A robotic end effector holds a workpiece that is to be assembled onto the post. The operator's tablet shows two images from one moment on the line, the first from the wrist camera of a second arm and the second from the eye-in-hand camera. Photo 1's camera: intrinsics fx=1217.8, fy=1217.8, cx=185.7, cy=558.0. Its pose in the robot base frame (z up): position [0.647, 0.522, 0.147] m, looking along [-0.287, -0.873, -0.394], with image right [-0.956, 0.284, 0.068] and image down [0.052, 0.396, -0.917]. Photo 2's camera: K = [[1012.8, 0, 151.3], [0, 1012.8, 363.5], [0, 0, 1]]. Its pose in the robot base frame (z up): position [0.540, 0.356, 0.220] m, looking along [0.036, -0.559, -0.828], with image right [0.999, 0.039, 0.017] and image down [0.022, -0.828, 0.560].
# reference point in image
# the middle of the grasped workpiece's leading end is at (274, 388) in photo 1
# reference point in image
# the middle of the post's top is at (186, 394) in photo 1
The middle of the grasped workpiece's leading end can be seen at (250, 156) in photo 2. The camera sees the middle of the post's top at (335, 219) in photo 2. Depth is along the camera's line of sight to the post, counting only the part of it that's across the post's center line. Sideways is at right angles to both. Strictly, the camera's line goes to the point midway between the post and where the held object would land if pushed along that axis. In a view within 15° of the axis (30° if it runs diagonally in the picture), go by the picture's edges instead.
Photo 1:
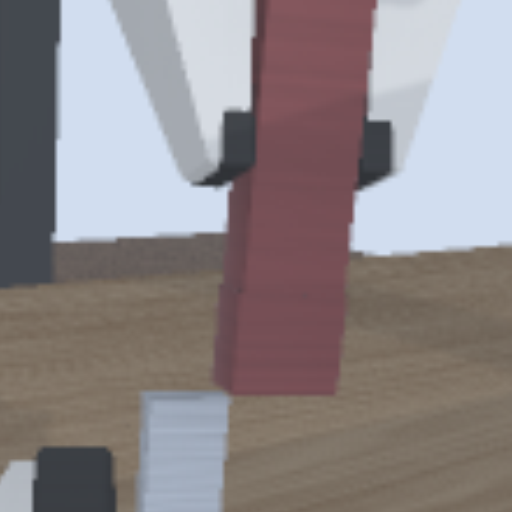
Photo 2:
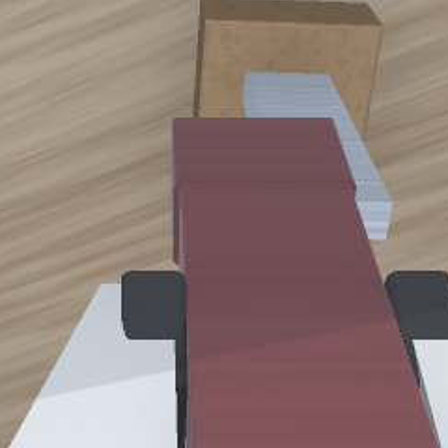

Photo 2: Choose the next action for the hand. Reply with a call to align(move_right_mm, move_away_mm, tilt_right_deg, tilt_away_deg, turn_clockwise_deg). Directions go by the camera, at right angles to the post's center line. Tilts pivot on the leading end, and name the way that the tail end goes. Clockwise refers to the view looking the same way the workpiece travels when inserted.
align(8.9, 16.4, 2, -3, 2)
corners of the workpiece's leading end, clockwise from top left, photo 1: (210, 382), (312, 381), (338, 394), (232, 395)
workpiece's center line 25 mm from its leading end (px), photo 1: (285, 260)
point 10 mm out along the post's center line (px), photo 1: (189, 347)
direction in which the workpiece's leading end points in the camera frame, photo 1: [-0.07, 0.94, 0.34]
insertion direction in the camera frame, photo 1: [-0.07, 0.92, 0.39]
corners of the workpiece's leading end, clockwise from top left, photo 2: (171, 116), (334, 116), (325, 194), (170, 194)
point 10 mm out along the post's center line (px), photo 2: (346, 250)
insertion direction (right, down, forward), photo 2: [-0.02, -0.56, 0.83]
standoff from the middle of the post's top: 4.4 mm
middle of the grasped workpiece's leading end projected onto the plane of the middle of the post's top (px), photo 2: (247, 144)
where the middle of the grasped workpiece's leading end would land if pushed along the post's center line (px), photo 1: (271, 410)
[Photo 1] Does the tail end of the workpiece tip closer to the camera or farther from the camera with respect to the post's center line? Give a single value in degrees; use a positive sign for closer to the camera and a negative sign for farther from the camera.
-3.4
